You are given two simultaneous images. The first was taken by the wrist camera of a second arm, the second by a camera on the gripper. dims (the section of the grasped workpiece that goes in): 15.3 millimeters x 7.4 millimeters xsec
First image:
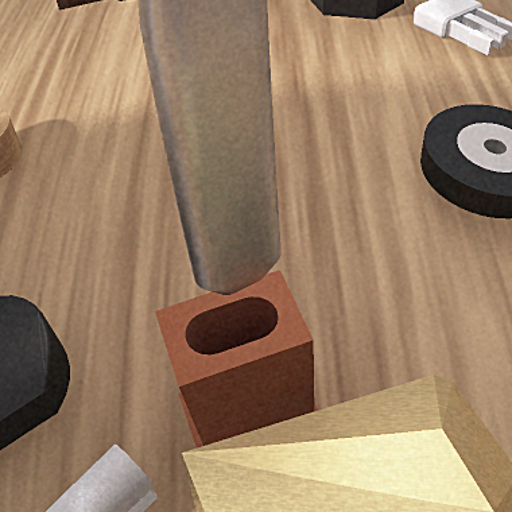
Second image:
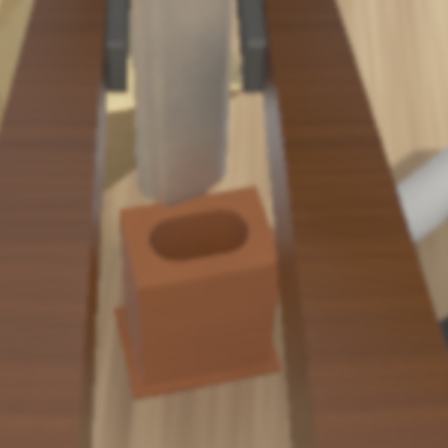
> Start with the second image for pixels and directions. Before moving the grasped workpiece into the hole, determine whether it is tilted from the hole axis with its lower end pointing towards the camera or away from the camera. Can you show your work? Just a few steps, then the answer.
Lower end at (182, 190)
30 mm back along its center line: (182, 71)
If it were straight, that would be at (184, 66)
The difference has a component of 5.8 px towards the camera
At about 4.75 px/mm, that's 5.8 / 4.75 = 1.2 mm
Its upper end leans asin(1.2 / 30) = 2° that way, so its lower end points away from the camera
So: away

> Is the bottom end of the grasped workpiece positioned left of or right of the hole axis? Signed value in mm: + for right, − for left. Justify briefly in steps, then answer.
Lower end at (182, 190), hole at (199, 235)
Gap along the axis ≈ 13.0 mm
Pushed straight in, it lands at (182, 235)
Its miss has a component of 17.0 px left
Scale that way ≈ 5.68 px/mm
Offset = 17.0 / 5.68 = 3.0 mm
So: -3.0

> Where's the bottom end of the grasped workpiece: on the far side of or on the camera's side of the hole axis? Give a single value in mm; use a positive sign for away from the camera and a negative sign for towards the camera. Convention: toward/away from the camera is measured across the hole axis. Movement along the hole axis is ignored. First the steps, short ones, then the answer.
The second image: lower end at (182, 190), hole at (199, 235)
The first image: lower end at (240, 278), hole at (231, 324)
Let g be the gap along the axis, d the offset away from the second image's camera, and s the offset to the right in the second image
s ≈ -3.0 mm
In the second image it looks 7.5 mm out along the axis: 0.59 g + 0.81 d + 0.01 s = 7.5
In the first image it looks 7.3 mm out along the axis: 0.57 g - 0.82 d + 0.09 s = 7.3
Solving: g = 13.0 mm, d = -0.2 mm
So: -0.2

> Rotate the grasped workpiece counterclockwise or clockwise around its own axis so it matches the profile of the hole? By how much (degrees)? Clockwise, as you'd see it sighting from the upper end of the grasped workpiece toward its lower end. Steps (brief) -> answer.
Across its lower end, its midline runs from (157, 199) to (207, 181)
Matched to the hole, that would run from (156, 195) to (209, 185)
So it's rolled about 11° counterclockwise
So: 11° clockwise
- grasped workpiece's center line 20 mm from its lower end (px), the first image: (227, 190)
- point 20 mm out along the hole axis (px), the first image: (217, 255)
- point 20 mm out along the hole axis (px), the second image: (201, 163)
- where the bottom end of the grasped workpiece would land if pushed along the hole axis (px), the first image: (247, 322)
